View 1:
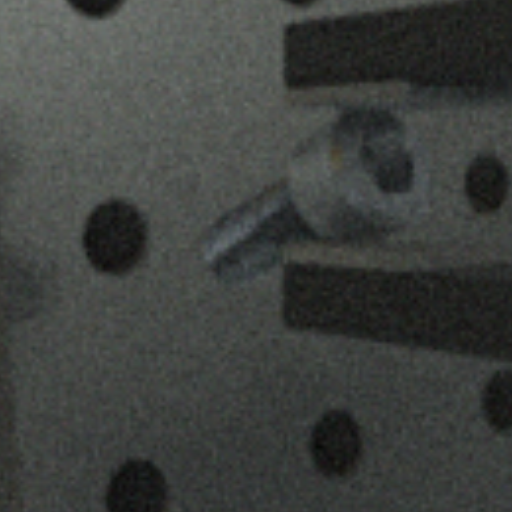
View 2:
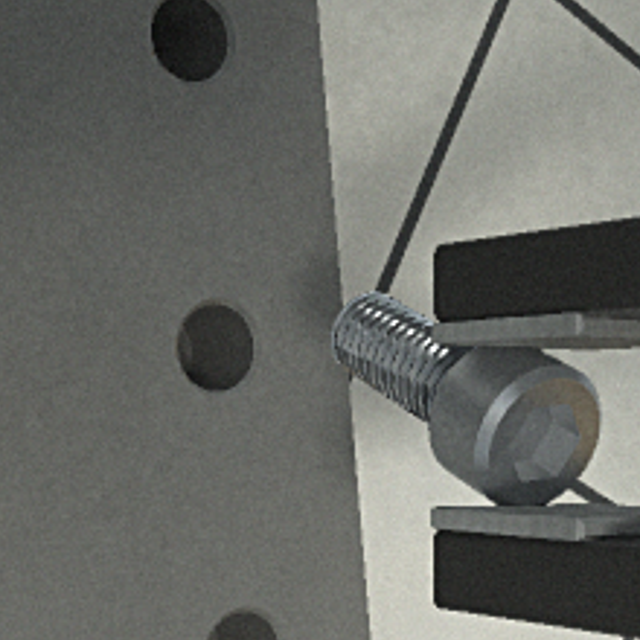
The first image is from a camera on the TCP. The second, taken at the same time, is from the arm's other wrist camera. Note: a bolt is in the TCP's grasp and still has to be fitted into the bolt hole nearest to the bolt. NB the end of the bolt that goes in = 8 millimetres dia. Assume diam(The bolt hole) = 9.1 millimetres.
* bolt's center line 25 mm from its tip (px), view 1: x=375, y=169
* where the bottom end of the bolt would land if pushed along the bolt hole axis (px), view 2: x=225, y=341
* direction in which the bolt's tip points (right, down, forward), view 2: [-0.48, -0.34, 0.81]
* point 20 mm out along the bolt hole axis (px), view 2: x=328, y=340
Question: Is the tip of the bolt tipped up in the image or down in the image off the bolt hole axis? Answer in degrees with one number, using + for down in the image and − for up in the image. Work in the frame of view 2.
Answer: -21
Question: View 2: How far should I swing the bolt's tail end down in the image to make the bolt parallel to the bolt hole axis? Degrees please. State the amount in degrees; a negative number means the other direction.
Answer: -21
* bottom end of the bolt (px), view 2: x=365, y=331
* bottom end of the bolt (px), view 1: x=229, y=253
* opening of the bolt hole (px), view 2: x=219, y=347
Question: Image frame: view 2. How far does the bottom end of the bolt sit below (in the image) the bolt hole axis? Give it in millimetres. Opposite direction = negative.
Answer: -0.6
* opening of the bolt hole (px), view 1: x=117, y=238
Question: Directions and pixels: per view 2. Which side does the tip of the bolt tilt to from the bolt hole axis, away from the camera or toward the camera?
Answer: away
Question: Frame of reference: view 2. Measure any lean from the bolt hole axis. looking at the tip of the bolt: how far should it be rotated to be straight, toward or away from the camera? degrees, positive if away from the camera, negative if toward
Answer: -3°
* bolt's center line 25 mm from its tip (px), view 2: x=531, y=434
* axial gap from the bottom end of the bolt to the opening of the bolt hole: 24.8 mm
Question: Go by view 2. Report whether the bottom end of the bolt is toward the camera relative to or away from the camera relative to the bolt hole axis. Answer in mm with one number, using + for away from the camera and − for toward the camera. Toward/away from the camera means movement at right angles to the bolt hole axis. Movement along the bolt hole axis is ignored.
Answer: 0.8
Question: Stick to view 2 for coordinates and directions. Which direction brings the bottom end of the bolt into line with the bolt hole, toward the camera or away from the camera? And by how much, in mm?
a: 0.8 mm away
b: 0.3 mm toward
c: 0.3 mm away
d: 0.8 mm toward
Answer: d
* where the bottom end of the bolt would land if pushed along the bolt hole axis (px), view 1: x=111, y=243
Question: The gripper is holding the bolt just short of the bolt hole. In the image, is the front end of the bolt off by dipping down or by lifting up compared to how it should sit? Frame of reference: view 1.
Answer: down
